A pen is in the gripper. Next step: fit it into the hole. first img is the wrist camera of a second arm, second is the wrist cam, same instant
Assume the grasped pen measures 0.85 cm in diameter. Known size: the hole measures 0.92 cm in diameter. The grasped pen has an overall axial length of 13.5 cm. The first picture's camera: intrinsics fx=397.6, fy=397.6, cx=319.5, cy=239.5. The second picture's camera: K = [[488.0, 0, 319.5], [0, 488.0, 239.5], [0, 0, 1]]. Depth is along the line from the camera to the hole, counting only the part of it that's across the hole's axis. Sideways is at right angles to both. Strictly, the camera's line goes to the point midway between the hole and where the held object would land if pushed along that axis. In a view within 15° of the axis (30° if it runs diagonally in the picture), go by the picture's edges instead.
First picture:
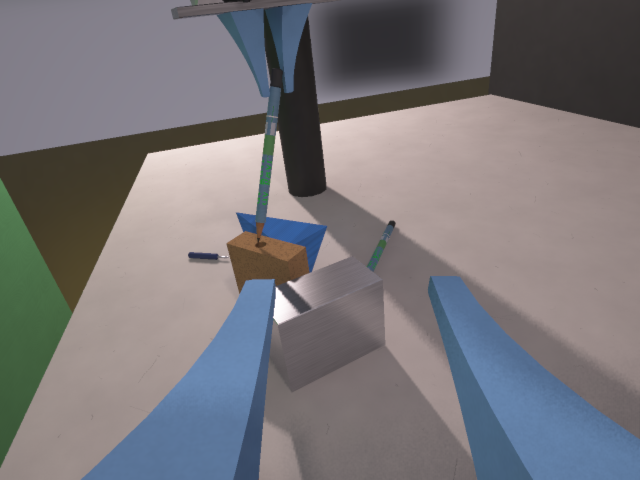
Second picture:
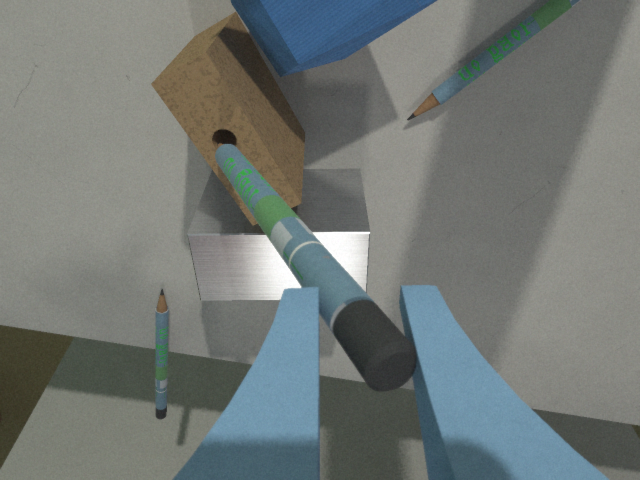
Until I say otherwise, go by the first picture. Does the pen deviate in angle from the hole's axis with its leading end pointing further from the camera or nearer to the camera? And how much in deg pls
nearer, 14°
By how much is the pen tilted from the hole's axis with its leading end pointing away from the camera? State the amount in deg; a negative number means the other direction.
-14
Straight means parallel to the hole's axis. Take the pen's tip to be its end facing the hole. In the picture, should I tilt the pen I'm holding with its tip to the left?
No
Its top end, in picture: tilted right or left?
right
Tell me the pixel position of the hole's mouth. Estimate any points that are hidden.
(260, 244)
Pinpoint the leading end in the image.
(258, 242)
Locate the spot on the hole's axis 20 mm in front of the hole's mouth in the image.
(256, 223)
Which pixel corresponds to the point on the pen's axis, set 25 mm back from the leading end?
(261, 212)
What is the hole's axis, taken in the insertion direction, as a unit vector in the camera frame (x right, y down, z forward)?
[0.11, 0.87, 0.49]
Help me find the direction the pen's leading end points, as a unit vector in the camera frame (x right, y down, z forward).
[-0.14, 0.97, 0.20]
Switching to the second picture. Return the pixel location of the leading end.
(218, 144)
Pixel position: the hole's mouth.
(224, 141)
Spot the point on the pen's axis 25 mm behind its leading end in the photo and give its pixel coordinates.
(232, 161)
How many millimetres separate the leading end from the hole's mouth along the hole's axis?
2.3 mm
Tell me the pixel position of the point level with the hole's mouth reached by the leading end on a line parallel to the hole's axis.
(219, 141)
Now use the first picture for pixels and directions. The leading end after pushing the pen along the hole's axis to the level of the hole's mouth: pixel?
(258, 245)
